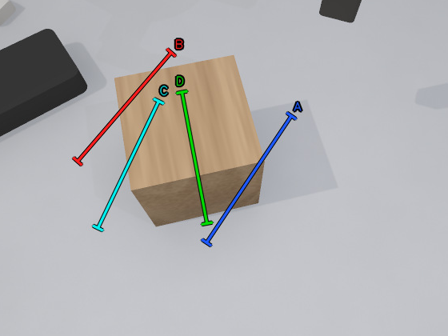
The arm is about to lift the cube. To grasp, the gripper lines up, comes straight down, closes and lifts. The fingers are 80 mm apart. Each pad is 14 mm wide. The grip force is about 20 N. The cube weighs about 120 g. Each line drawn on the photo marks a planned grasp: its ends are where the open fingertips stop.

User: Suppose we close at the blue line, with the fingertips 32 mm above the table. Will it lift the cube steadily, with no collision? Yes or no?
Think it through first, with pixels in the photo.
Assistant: Open fingertips: [206, 242] and [291, 115]
Way in: clear.
The fingers overlap it by 26 mm from their tips.
They meet a corner or a slope.
That's too steep for friction to hold.
Answer: No
